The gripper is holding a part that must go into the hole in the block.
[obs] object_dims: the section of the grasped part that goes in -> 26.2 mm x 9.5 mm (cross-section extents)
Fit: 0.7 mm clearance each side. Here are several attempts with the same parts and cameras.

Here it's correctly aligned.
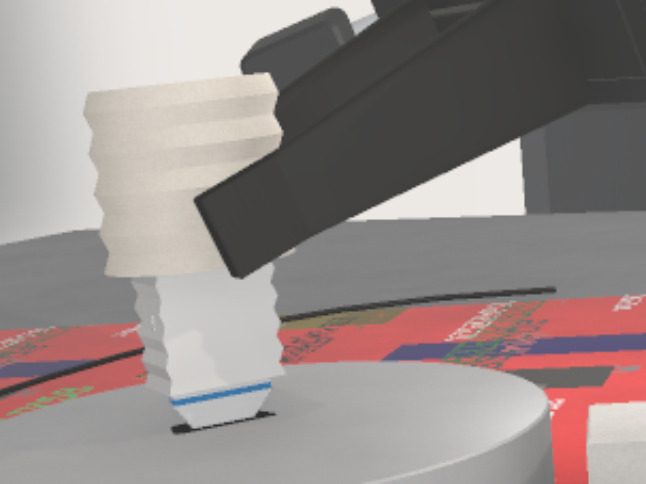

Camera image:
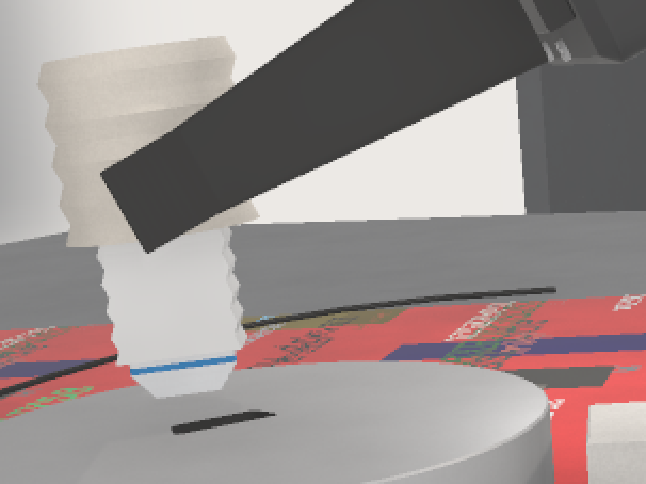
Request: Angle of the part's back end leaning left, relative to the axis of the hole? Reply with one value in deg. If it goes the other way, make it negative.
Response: 2

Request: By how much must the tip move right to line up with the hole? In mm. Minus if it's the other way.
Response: 6.6

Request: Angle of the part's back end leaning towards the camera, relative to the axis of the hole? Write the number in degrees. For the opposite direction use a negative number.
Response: 0

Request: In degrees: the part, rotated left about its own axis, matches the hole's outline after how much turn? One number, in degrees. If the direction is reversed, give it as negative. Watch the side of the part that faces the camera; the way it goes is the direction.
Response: -27
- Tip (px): (189, 391)
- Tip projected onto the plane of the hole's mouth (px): (194, 425)

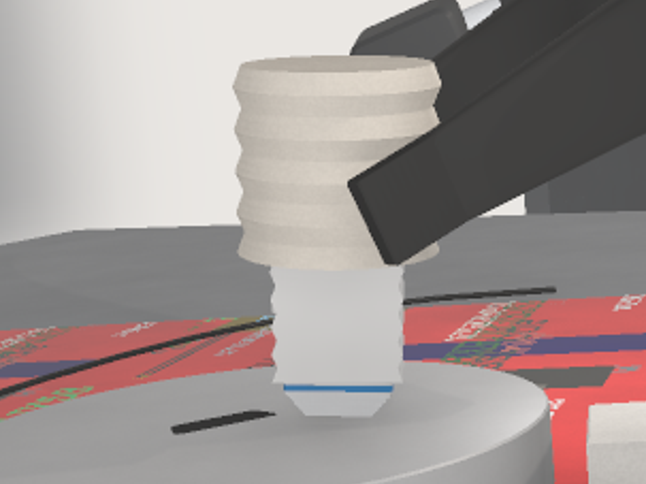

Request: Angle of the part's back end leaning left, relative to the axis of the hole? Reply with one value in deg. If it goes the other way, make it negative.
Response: -5

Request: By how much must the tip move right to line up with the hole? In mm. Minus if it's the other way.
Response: -29.5

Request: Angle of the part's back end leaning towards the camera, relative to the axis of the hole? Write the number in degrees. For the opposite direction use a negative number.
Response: 6

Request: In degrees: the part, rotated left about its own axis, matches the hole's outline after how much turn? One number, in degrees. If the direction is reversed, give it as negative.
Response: -29
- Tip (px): (339, 412)
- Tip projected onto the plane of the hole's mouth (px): (340, 417)

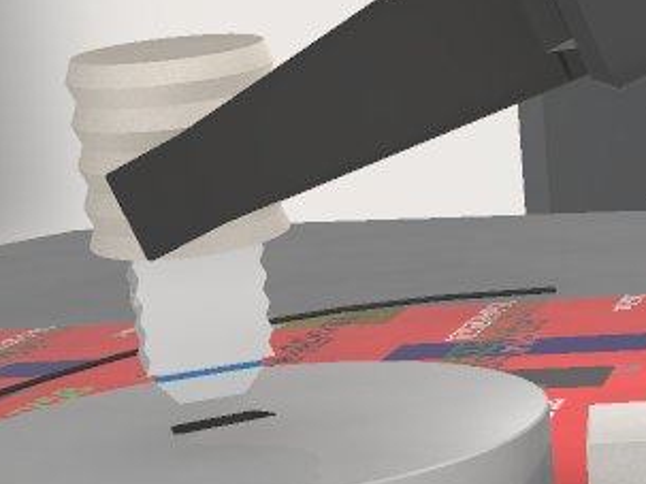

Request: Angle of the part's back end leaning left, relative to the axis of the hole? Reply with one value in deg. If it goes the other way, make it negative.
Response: 0

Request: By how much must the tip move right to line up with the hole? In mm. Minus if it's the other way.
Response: 1.6

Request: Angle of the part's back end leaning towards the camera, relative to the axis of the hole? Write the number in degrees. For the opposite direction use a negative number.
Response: 8

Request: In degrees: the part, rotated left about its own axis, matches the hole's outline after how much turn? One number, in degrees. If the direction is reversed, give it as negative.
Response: -13
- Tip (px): (210, 394)
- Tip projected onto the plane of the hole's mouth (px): (214, 428)

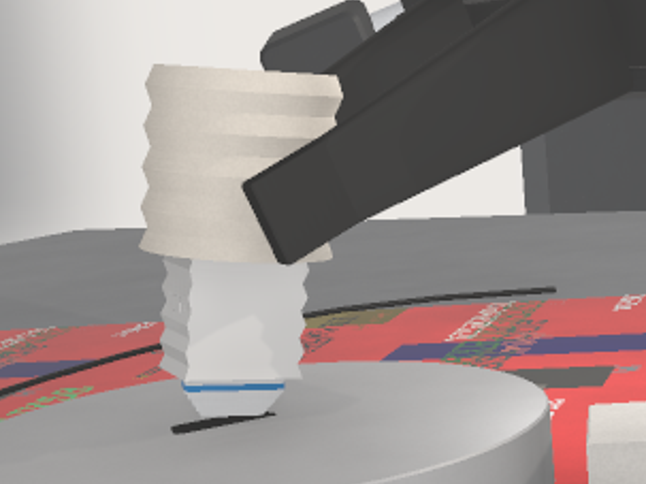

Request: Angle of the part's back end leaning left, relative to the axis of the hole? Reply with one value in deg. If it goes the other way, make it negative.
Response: -10

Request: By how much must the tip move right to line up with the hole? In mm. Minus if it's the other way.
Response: -2.1

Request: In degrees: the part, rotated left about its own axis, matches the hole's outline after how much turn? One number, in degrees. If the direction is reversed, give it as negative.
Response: 0
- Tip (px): (227, 413)
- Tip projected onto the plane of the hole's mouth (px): (229, 423)

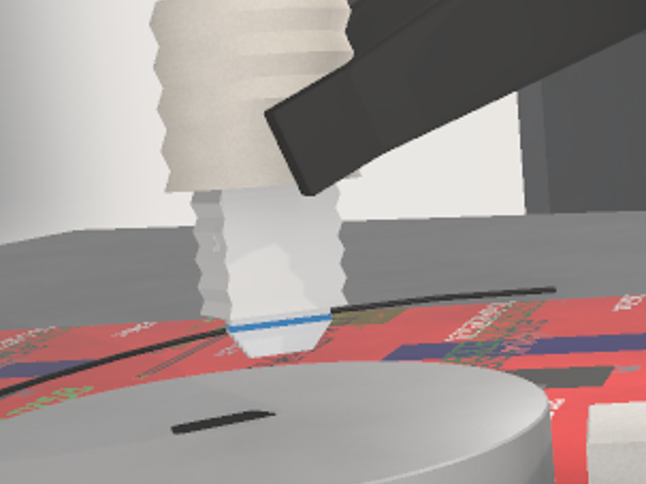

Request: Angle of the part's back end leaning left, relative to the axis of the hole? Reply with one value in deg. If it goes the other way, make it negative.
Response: -2

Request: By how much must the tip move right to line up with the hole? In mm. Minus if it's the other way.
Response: -15.8

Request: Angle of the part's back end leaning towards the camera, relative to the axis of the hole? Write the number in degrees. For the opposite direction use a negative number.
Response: -2

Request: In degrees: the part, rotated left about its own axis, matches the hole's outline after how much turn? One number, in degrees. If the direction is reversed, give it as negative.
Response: 1
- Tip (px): (277, 352)
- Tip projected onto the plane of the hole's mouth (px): (285, 423)

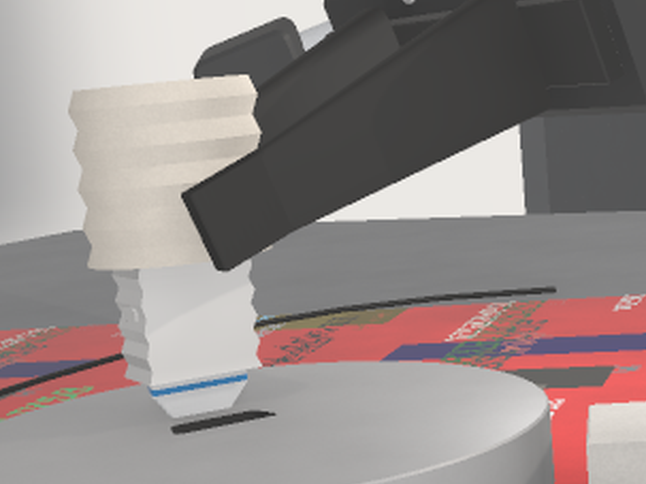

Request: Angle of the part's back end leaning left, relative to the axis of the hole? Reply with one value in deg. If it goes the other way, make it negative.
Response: -1

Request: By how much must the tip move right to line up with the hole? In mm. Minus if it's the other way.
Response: 5.4

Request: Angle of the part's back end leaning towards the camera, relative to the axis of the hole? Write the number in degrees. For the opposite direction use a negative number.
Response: 0

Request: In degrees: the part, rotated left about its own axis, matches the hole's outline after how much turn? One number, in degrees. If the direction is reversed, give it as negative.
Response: 2
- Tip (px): (197, 411)
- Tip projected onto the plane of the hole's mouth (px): (197, 413)

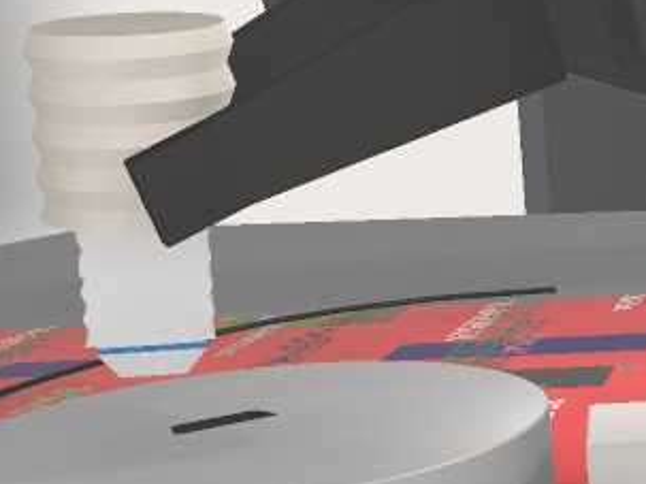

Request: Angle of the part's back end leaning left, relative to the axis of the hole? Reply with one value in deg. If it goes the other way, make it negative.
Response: -3

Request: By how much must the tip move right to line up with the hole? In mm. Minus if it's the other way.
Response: 14.7

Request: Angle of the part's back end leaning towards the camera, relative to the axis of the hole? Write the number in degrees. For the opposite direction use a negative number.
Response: 9

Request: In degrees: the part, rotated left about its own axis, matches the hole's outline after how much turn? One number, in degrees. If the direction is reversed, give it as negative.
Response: -20
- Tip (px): (153, 371)
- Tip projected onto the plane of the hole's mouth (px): (161, 431)
